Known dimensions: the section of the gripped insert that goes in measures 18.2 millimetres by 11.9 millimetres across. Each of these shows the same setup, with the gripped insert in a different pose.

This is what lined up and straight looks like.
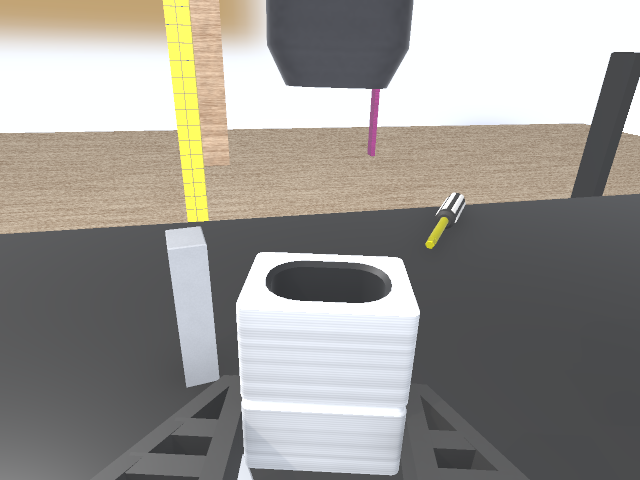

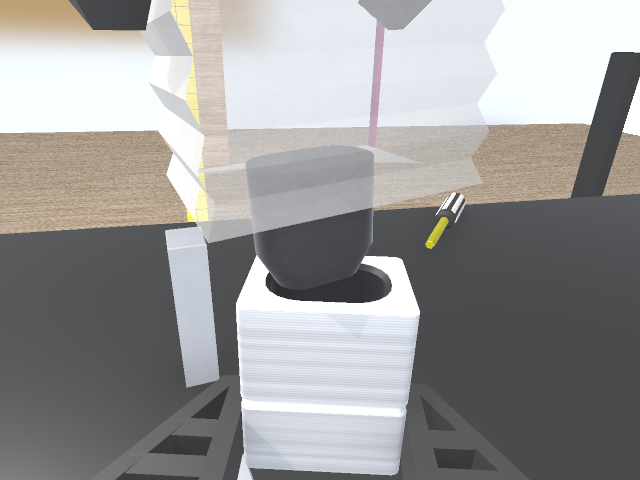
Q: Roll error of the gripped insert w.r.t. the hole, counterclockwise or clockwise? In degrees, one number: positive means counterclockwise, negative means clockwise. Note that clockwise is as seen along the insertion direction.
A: 28
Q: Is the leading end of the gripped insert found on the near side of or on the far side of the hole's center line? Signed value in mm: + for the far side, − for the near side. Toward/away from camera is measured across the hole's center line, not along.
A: 0.1
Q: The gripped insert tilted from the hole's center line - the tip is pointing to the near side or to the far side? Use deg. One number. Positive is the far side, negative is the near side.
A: 2
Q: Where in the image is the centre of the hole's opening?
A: (328, 279)

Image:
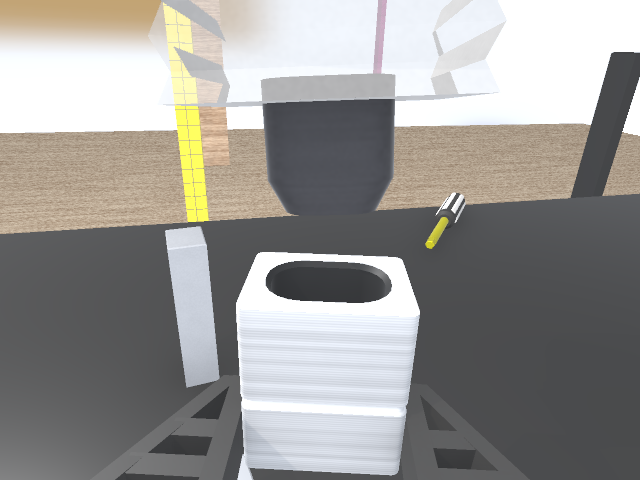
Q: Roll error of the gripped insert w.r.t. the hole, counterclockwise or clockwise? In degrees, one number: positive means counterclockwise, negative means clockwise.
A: 0
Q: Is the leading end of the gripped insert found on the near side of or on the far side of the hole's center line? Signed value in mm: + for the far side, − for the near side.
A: 0.0
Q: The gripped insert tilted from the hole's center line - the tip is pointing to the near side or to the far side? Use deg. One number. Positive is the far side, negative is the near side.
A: -5
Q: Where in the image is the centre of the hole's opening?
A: (328, 279)

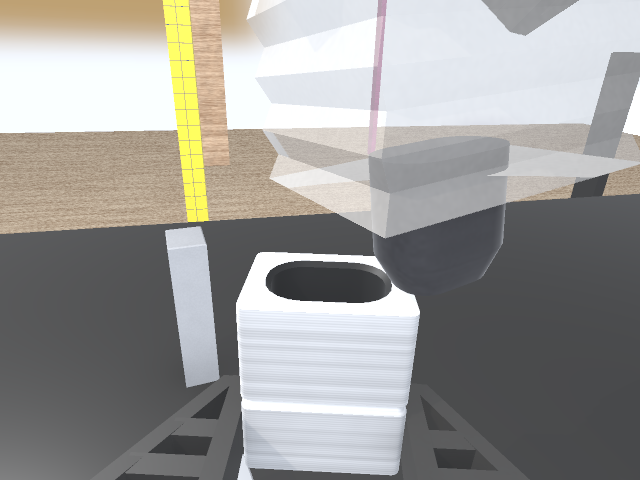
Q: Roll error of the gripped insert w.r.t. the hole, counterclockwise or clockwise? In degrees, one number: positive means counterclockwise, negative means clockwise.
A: 28
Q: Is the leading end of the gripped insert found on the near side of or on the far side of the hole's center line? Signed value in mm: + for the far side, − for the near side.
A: -3.3
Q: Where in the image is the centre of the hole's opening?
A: (328, 279)

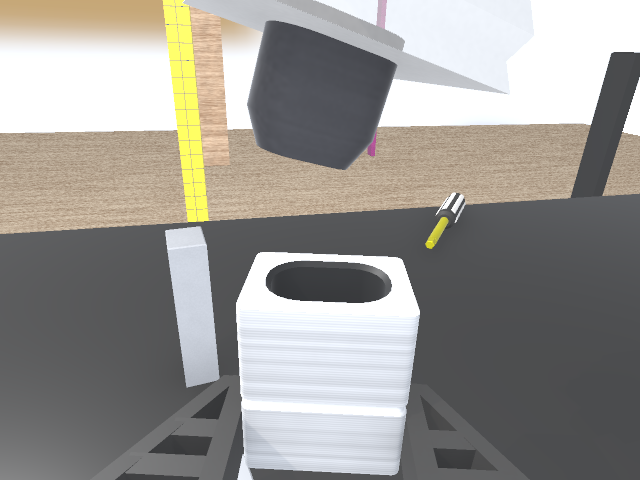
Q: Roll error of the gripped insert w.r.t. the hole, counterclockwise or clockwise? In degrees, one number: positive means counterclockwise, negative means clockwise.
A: 23
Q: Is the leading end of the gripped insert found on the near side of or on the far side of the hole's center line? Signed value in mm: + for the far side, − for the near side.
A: 0.3
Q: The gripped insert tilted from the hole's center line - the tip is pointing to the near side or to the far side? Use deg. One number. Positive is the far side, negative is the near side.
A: -4
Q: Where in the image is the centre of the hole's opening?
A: (328, 279)

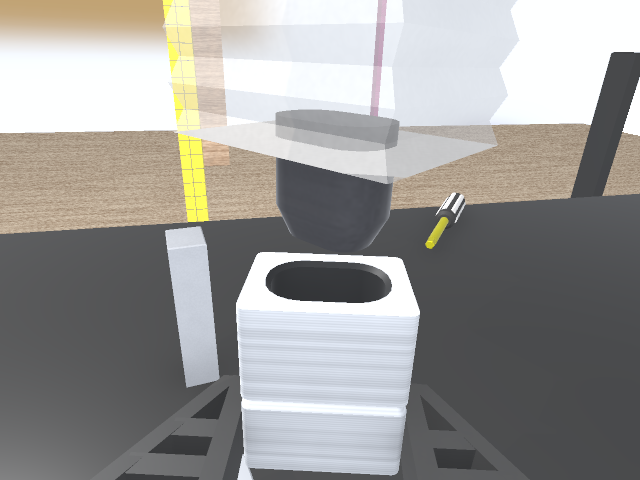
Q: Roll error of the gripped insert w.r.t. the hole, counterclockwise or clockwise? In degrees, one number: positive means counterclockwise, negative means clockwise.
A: -39
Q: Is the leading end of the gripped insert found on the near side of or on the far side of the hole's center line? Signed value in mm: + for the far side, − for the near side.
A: 1.8
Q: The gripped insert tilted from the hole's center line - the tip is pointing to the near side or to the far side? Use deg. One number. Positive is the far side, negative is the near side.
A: 1
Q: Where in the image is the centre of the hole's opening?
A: (328, 279)

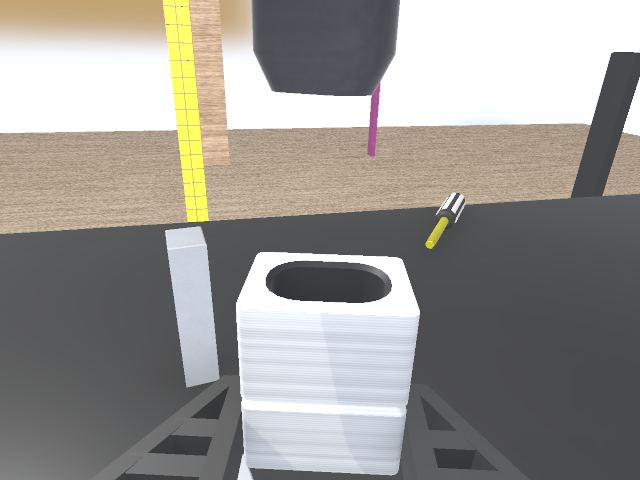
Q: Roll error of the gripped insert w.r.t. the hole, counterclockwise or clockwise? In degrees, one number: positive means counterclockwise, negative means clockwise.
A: -28
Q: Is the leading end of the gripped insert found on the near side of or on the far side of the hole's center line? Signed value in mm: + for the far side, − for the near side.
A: -1.7
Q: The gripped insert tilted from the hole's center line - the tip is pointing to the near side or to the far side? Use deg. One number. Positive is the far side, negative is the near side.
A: 0
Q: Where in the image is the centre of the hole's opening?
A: (328, 279)

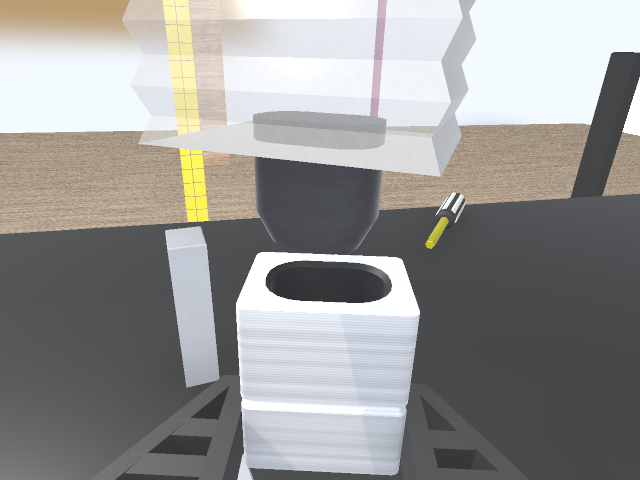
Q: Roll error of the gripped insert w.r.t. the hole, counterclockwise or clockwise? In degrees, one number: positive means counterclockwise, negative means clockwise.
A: -19
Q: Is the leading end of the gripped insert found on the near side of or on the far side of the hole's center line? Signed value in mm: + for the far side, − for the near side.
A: -0.4
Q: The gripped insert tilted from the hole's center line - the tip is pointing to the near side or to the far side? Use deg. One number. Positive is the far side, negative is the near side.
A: 0
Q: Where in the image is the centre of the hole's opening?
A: (328, 279)
